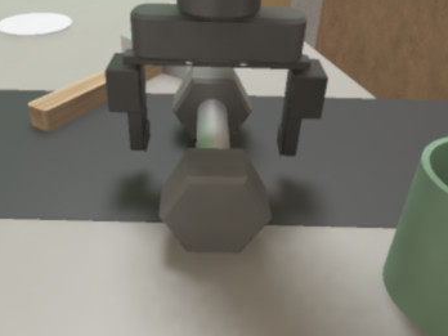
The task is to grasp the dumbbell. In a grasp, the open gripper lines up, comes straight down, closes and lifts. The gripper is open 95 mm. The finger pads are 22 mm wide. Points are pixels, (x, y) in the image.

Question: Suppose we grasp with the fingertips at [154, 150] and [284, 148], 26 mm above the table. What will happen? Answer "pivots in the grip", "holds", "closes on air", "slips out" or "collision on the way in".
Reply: holds
